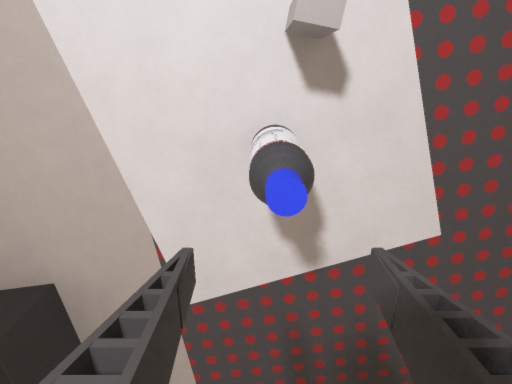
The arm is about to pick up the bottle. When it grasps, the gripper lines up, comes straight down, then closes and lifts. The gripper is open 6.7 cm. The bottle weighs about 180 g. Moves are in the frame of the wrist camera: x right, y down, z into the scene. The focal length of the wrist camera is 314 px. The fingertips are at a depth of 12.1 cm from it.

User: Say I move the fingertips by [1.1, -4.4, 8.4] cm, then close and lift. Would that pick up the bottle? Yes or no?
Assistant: No
